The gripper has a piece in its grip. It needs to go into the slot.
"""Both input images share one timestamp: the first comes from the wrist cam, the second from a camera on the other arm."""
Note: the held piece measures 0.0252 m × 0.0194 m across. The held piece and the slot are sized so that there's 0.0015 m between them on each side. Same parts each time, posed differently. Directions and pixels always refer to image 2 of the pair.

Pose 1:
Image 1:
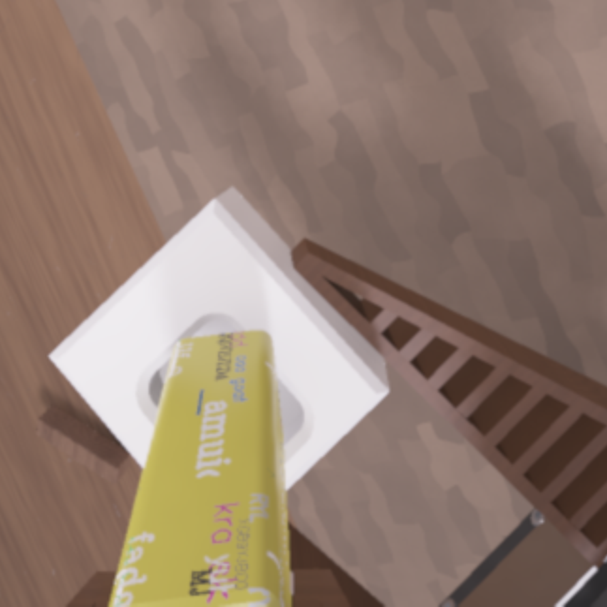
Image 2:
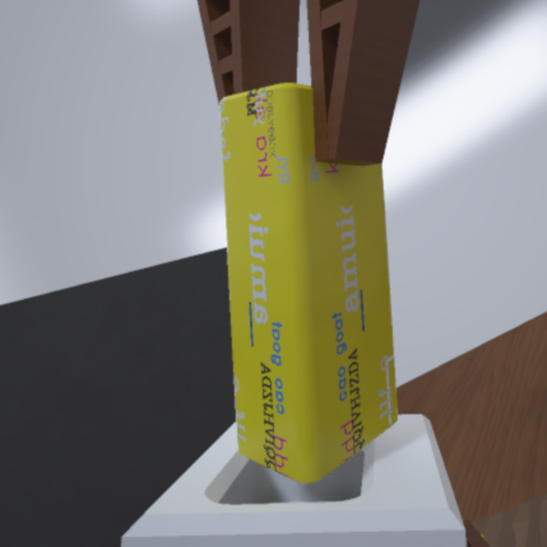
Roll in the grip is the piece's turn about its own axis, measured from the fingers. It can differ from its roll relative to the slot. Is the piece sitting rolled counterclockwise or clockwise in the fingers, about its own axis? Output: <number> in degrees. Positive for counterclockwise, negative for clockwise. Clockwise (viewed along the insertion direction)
5
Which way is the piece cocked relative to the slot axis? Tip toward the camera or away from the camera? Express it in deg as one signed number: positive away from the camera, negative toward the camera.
11
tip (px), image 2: (321, 437)

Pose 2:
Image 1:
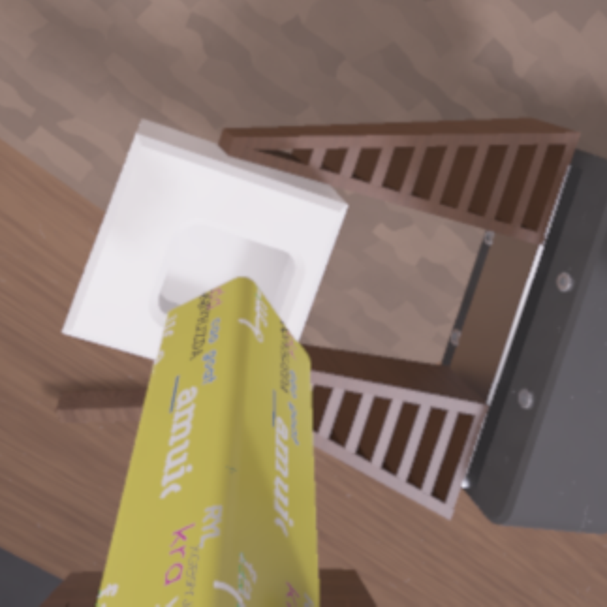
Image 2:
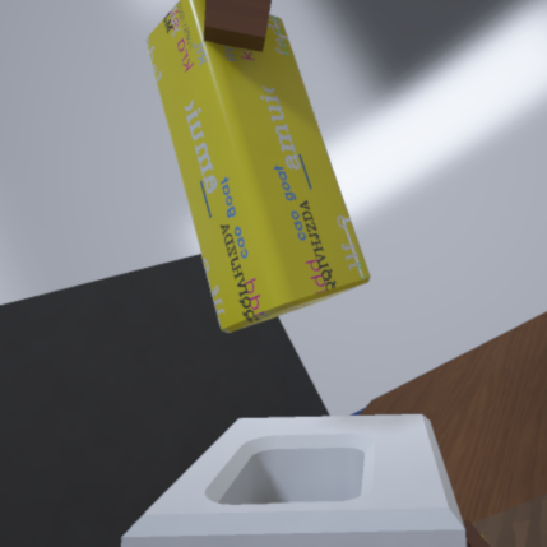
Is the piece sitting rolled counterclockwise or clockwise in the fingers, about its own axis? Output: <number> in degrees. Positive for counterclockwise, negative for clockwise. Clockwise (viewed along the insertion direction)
30
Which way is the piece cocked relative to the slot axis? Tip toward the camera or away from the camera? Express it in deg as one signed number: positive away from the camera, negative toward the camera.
-5
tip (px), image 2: (301, 306)

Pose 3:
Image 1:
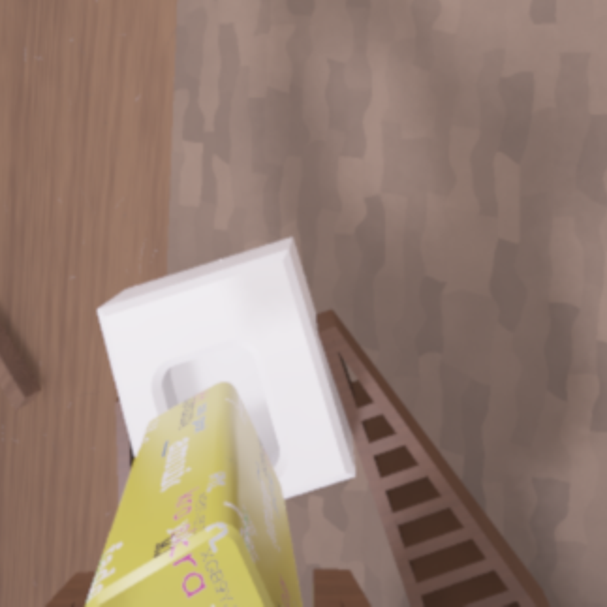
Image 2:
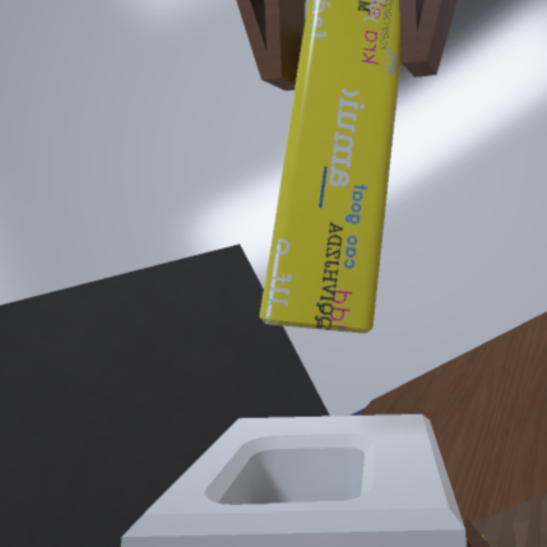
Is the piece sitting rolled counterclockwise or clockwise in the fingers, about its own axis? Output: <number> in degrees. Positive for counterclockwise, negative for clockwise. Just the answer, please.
26
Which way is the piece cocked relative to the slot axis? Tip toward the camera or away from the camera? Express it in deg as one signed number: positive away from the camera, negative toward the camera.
1
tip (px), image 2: (314, 321)

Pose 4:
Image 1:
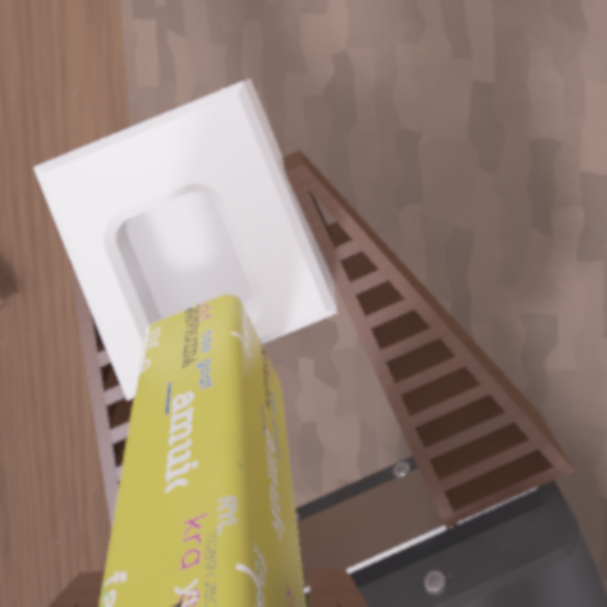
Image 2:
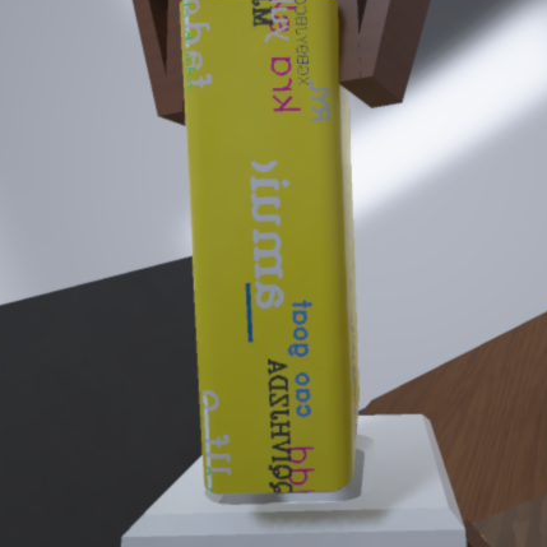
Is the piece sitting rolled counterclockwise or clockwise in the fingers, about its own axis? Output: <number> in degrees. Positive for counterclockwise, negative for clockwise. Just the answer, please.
21
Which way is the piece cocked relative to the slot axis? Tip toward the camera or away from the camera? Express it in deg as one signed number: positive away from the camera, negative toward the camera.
15
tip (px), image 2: (292, 438)

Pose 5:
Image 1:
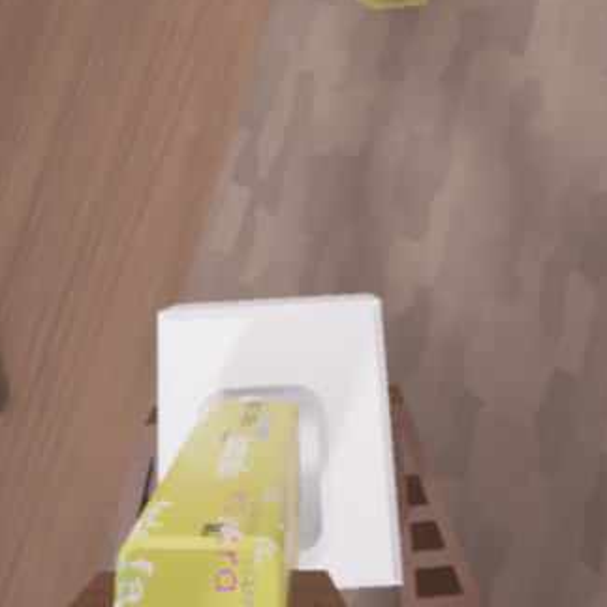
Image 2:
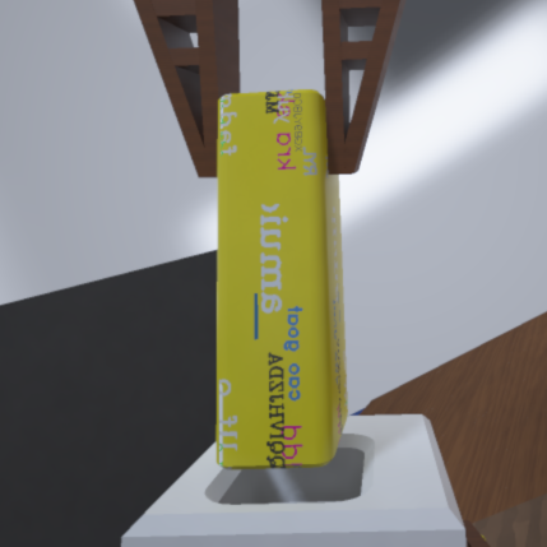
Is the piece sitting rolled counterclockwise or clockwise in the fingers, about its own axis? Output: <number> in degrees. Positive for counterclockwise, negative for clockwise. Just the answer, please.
0
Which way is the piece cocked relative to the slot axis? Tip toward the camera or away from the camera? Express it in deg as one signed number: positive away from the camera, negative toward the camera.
3
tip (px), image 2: (289, 440)

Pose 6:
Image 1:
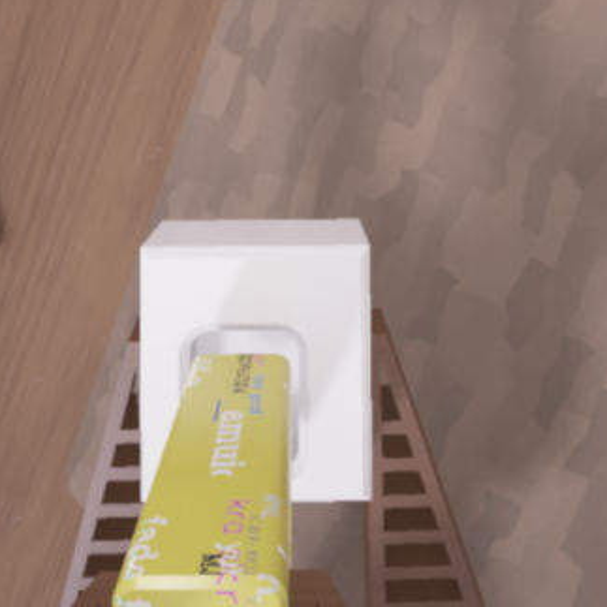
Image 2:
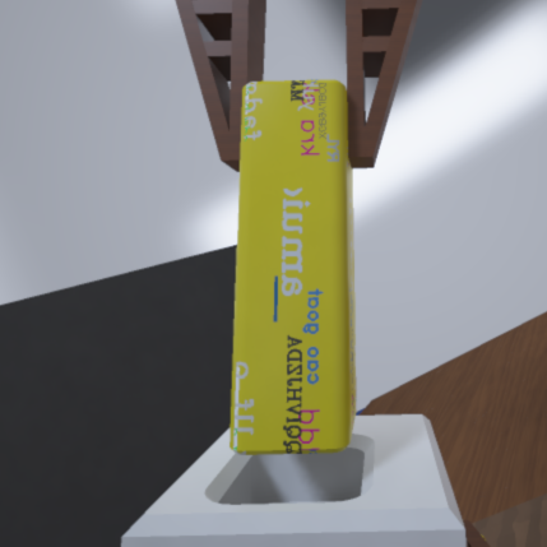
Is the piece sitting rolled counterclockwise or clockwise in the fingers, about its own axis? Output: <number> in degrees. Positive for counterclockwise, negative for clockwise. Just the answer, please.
0
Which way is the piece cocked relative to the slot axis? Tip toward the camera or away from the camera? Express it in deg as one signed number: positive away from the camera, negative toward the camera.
0
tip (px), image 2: (300, 431)
